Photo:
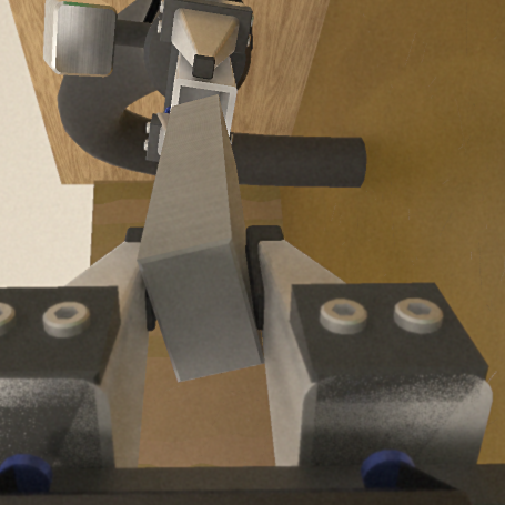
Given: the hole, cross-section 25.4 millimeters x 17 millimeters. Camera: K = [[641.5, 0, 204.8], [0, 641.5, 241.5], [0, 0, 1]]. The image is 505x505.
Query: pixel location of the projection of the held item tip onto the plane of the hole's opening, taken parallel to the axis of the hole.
(204, 115)
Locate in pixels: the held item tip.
(204, 135)
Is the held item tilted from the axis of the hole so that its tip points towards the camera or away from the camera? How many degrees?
away, 3 degrees
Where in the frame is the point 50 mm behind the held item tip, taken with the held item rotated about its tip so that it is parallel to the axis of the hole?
(205, 197)
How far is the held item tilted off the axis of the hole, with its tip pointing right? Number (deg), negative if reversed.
0
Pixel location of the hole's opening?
(199, 125)
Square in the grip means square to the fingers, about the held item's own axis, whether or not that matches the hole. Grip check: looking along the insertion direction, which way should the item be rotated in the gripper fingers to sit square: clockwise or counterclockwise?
Clockwise
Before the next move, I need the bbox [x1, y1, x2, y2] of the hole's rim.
[171, 85, 229, 162]
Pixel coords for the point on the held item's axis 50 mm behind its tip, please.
(204, 188)
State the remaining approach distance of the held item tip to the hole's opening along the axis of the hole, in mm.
24 mm
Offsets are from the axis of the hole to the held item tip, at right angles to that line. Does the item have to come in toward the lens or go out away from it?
out
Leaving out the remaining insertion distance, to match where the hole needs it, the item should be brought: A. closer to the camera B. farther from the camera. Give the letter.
B
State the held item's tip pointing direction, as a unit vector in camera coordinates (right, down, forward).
[0.00, -0.40, 0.91]
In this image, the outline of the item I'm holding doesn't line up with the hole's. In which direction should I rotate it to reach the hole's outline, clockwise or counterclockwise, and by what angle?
Clockwise, 23°.
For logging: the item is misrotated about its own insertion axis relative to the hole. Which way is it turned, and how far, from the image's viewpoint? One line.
counterclockwise 23 degrees
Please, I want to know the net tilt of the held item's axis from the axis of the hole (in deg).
3 degrees
